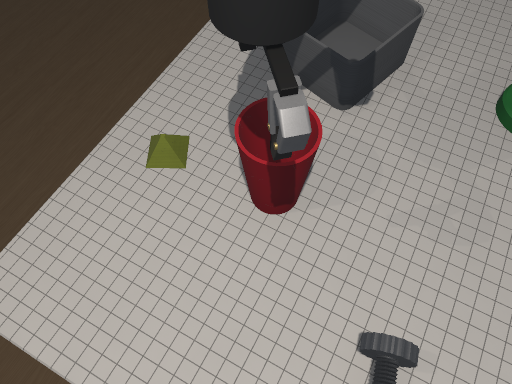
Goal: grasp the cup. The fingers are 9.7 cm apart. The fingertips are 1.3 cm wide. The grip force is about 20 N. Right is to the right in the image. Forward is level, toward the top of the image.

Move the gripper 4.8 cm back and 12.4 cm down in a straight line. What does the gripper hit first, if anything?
The cup
